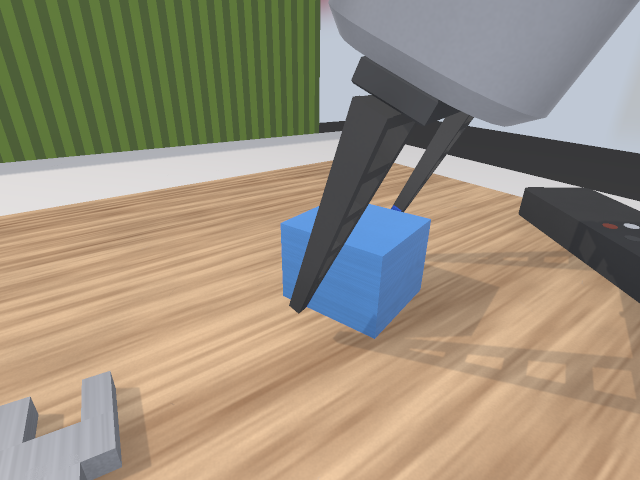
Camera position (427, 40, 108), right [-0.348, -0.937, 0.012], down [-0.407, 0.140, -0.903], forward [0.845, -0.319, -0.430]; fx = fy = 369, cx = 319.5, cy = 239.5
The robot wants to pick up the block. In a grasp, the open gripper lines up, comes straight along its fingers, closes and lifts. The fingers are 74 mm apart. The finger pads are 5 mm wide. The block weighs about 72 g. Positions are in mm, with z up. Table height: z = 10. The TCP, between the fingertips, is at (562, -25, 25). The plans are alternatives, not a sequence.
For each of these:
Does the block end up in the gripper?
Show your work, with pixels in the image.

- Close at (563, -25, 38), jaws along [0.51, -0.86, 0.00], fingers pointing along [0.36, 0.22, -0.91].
Open fingertips: (292, 269) and (388, 215)
Their height above the table: 28 mm
Way in: clear.
The fingers overlap it by 11 mm from their tips.
Width at the pads: 44 mm
Once gripped, the pads press on it head-on.
Weight: about 72 g
Center of mass: (355, 258)
The pads can hold that.
Answer: Yes.

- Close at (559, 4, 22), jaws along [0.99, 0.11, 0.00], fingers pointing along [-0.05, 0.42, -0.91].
Open fingertips: (262, 249) and (331, 334)
Their height above the table: 12 mm
Way in: clear.
The fingers overlap it by 29 mm from their tips.
They meet a corner or a slope.
That's too steep for friction to hold.
Answer: No.

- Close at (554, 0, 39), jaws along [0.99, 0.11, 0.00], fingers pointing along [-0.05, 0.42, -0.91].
Open fingertips: (270, 221) and (349, 300)
Their height above the table: 29 mm
Way in: clear.
The fingers overlap it by 10 mm from their tips.
They meet a corner or a slope.
That's too steep for friction to hold.
Answer: No.
